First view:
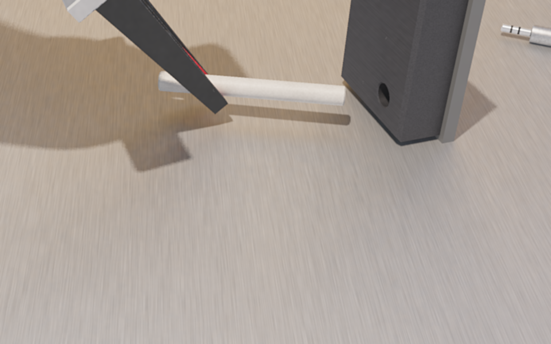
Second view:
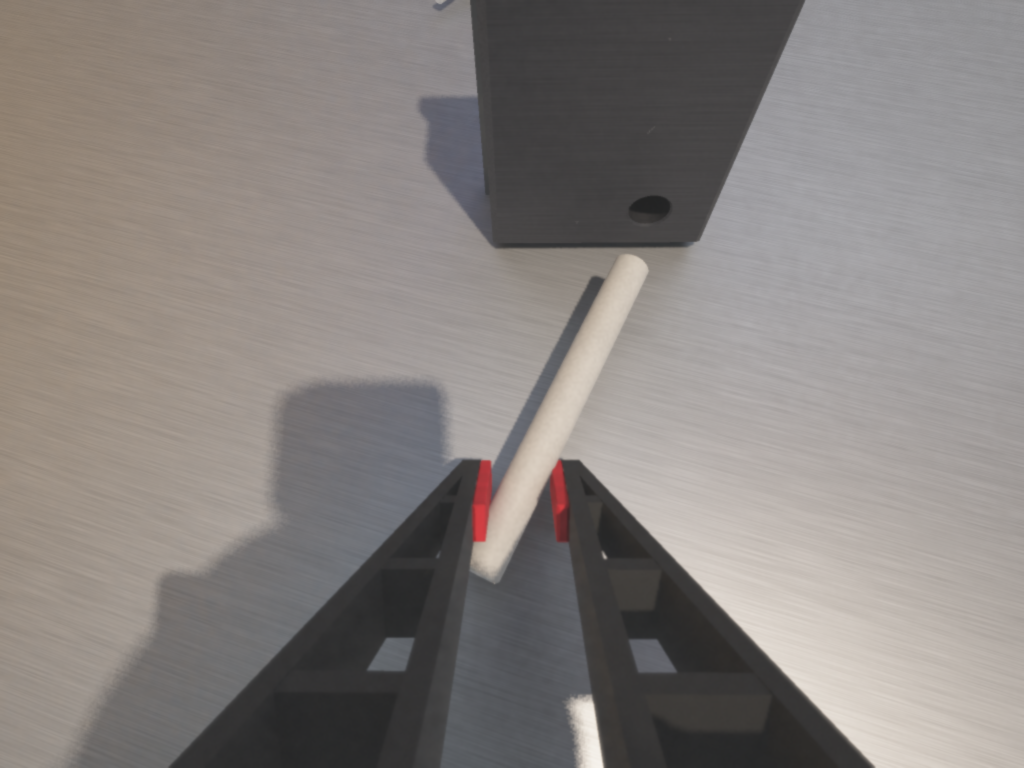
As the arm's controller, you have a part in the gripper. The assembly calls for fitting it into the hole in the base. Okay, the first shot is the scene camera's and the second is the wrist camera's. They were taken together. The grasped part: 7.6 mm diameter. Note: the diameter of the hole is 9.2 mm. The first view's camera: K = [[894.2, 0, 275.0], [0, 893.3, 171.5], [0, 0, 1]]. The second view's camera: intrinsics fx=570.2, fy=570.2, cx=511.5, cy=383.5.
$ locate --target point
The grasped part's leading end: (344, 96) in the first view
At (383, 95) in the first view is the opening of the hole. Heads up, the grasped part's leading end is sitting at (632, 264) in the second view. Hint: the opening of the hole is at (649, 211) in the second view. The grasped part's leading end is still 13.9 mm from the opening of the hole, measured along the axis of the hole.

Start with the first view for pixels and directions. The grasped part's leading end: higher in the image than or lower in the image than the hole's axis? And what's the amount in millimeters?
Higher, 2.0 mm

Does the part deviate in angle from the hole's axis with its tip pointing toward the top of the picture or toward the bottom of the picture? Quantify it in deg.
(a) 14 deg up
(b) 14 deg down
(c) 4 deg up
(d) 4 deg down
b

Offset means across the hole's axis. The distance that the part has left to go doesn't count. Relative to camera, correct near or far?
Near

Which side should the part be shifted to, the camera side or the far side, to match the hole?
The camera side, 4.5 mm.

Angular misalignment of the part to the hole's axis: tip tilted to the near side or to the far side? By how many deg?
Near side, 23 deg

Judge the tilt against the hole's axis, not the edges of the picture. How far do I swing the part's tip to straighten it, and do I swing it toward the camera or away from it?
23°, away from the camera
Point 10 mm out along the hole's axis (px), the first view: (359, 98)
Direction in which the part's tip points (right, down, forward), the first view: [1.00, 0.08, -0.02]
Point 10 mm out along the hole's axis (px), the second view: (653, 247)
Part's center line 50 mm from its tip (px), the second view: (531, 467)
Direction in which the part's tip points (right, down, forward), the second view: [0.45, -0.82, 0.35]
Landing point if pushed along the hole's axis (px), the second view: (627, 214)
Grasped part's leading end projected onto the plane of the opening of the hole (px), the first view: (376, 90)

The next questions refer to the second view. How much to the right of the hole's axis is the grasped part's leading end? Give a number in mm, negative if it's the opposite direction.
-4.9
